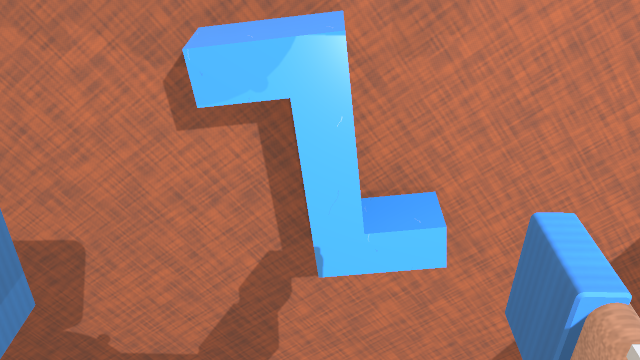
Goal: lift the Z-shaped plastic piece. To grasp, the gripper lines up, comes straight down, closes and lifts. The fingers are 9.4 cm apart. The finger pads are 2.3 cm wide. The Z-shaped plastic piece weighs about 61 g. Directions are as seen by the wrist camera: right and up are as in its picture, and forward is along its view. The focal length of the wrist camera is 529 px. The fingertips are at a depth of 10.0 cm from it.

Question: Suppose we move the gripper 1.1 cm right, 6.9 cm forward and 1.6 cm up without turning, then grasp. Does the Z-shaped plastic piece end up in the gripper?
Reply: No
